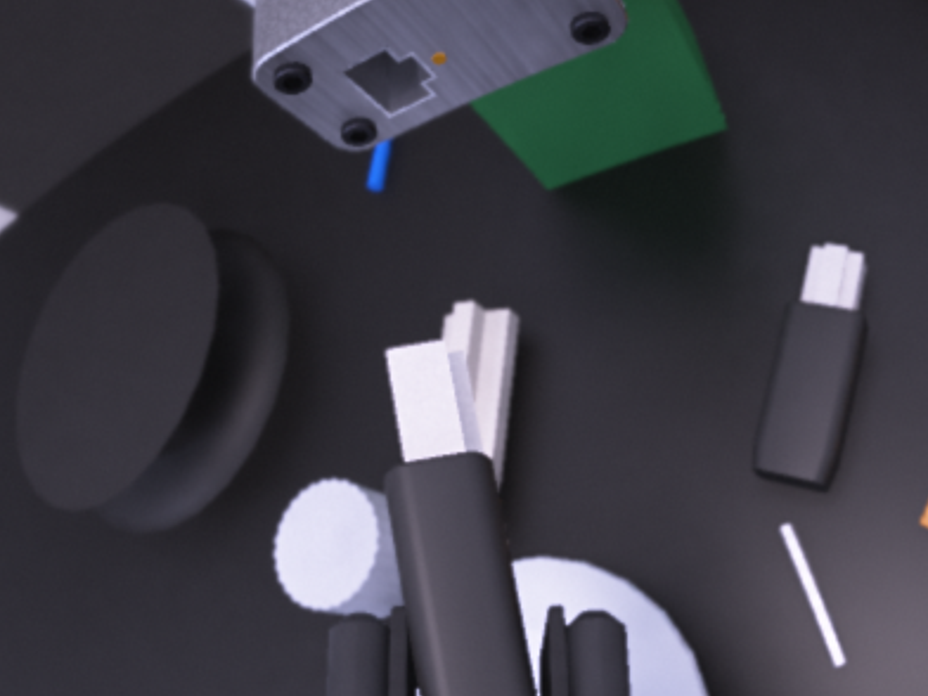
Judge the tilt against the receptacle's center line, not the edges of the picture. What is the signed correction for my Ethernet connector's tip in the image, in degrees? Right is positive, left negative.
3°

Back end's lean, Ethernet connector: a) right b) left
a

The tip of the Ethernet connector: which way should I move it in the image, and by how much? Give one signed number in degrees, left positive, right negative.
-3°

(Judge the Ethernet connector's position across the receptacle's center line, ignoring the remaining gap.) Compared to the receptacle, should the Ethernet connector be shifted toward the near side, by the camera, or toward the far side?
Toward the far side, 0.9 mm.

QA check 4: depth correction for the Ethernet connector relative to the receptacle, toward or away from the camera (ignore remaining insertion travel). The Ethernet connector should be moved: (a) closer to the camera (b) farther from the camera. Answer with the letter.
b

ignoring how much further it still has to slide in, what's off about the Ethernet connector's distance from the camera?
it's too close

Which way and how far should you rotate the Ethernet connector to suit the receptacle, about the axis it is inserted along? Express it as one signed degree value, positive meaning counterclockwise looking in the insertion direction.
+30°

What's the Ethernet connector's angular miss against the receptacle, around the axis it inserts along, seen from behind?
30 degrees clockwise
